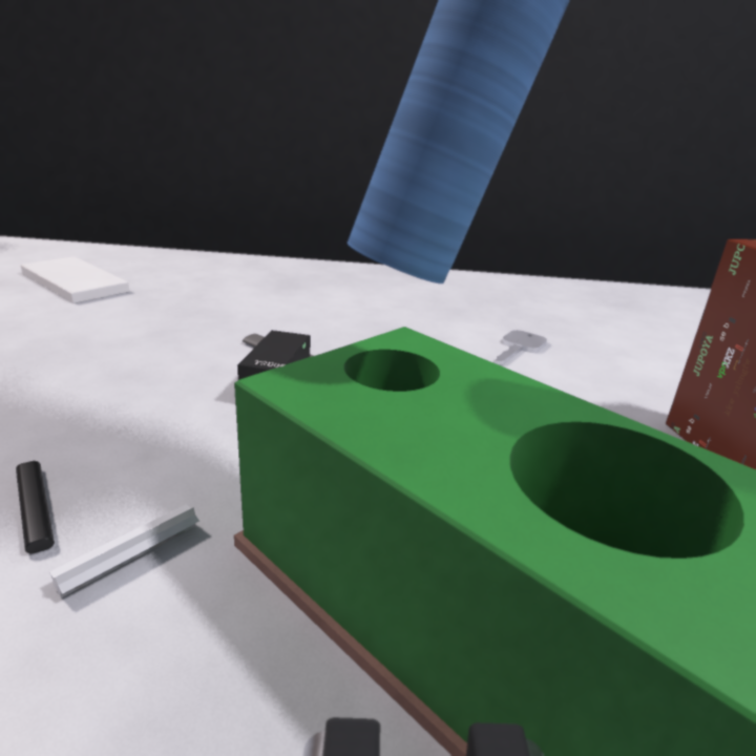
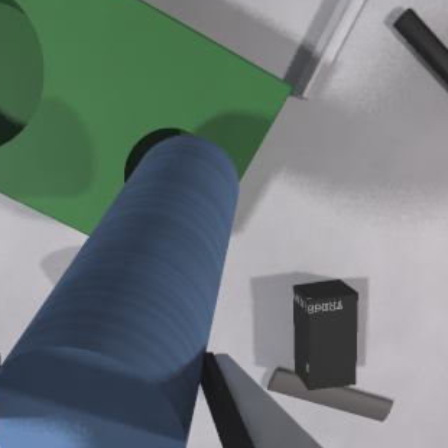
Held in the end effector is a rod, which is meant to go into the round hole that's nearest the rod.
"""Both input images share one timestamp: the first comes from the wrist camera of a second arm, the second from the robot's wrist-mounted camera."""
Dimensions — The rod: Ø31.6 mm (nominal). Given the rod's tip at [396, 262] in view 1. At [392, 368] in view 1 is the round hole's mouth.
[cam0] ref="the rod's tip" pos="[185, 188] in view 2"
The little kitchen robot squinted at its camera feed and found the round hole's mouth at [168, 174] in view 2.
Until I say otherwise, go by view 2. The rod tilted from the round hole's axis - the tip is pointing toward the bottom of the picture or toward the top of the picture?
Up

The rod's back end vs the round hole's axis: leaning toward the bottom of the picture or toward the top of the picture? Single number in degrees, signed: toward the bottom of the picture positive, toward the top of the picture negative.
12

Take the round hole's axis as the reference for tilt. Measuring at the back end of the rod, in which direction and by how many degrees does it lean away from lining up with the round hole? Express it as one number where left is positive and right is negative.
+15°

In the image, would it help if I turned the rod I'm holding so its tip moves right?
No

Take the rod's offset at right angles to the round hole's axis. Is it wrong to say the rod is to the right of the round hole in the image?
No
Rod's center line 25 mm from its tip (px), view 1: [429, 181]
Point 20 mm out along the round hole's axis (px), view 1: [396, 311]
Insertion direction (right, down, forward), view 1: [-0.06, 0.89, 0.46]
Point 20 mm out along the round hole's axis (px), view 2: [175, 182]
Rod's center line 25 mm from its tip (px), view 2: [171, 220]
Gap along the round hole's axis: 36 mm
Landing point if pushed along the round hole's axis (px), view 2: [172, 174]
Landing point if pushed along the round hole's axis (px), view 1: [388, 368]

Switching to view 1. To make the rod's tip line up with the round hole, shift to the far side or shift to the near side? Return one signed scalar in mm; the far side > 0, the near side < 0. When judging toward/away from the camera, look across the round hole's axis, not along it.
0
